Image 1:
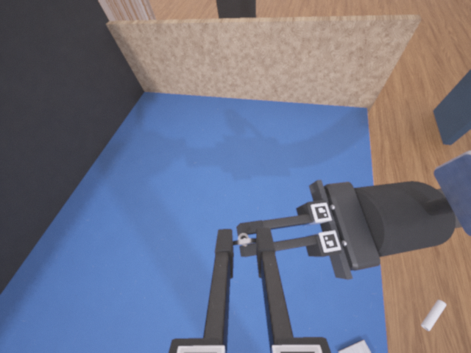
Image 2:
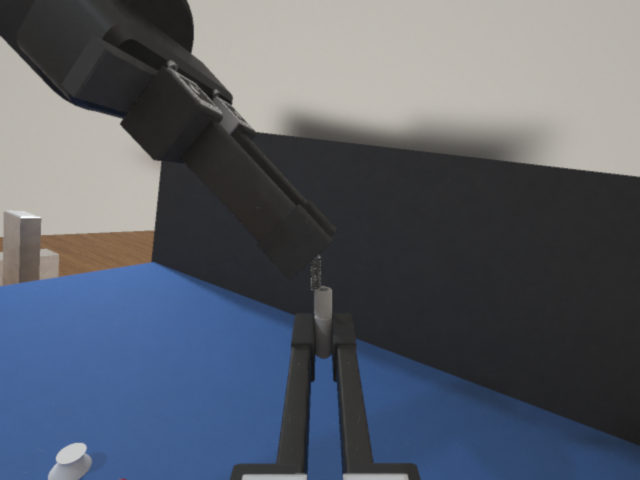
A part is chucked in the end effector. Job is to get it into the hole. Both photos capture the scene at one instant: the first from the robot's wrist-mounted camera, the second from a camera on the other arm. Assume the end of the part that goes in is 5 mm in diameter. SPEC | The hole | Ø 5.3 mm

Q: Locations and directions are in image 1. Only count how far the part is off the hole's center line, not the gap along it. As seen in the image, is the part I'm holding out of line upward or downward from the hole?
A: downward

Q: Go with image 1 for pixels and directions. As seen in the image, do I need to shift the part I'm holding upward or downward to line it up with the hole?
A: upward

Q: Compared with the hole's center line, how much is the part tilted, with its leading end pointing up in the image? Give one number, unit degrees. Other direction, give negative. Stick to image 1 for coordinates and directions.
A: -1

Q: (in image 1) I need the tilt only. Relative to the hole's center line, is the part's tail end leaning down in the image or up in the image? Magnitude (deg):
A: 1 degree up

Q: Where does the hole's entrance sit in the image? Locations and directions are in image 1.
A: (243, 238)

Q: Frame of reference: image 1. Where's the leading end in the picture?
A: (244, 243)

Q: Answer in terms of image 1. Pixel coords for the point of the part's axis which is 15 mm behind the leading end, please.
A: (244, 242)

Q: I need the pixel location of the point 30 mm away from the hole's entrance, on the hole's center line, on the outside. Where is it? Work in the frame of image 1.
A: (241, 236)

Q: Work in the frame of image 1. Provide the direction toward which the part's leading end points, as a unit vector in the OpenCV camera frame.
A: [0.04, 0.35, 0.93]

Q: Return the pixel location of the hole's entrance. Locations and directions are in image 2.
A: (322, 289)

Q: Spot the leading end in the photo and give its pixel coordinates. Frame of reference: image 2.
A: (315, 289)

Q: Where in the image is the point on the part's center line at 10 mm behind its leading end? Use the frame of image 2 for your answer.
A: (315, 269)

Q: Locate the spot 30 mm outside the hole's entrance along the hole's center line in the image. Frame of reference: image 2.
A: (322, 229)

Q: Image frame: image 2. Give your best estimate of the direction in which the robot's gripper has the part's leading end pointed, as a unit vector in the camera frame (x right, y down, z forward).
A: [-0.01, 0.98, 0.20]

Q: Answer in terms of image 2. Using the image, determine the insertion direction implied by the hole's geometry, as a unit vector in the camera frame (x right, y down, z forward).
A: [0.01, 0.99, 0.17]

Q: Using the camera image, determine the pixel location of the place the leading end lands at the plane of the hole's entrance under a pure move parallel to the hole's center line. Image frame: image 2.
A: (315, 289)

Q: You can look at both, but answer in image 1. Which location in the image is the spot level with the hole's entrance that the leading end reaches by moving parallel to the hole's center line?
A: (244, 243)

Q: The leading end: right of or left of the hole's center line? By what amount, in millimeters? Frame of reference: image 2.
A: 3.6 mm left

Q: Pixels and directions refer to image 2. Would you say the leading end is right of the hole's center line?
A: No
